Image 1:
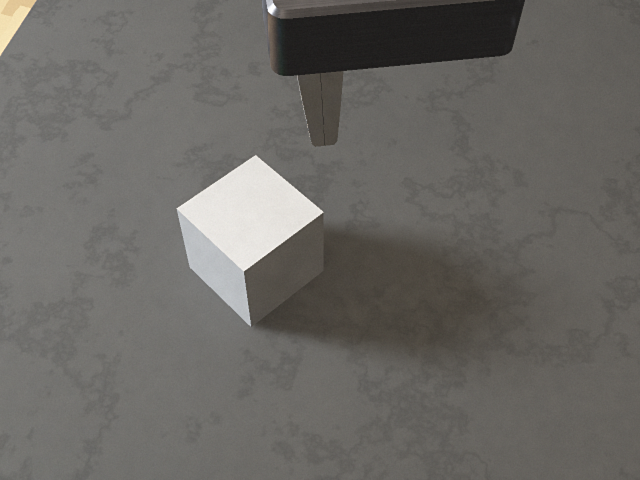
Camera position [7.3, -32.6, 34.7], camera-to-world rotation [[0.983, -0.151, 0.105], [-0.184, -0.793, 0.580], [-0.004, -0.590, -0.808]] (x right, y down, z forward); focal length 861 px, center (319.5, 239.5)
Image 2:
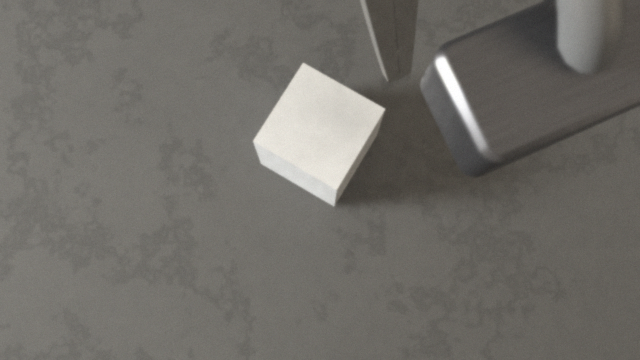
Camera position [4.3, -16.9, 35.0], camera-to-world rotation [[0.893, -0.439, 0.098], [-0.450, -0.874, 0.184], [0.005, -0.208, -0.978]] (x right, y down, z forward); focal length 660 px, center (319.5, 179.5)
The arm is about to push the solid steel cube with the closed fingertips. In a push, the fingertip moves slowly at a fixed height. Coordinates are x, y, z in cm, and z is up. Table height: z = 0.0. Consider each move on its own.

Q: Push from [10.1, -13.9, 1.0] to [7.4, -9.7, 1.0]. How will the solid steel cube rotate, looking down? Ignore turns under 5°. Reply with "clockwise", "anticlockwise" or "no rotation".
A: clockwise

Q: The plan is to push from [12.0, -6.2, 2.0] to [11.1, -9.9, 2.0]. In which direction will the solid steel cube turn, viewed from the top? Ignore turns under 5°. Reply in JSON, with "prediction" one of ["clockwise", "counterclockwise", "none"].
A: {"prediction": "clockwise"}

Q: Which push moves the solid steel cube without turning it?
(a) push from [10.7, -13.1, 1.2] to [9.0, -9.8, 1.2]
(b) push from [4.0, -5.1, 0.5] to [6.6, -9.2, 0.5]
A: (a)

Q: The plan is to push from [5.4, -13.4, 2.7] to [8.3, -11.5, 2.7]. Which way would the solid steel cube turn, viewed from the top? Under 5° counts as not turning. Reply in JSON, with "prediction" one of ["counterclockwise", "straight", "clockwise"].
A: {"prediction": "counterclockwise"}

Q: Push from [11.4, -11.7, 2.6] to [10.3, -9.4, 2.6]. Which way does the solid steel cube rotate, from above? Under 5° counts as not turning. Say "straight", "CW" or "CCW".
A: CCW

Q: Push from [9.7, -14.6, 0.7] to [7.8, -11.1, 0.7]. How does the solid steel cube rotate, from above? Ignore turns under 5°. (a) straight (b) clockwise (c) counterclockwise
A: b

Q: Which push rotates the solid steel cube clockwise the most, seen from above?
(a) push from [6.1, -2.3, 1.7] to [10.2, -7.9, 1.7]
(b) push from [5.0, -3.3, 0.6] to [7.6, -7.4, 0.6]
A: (a)
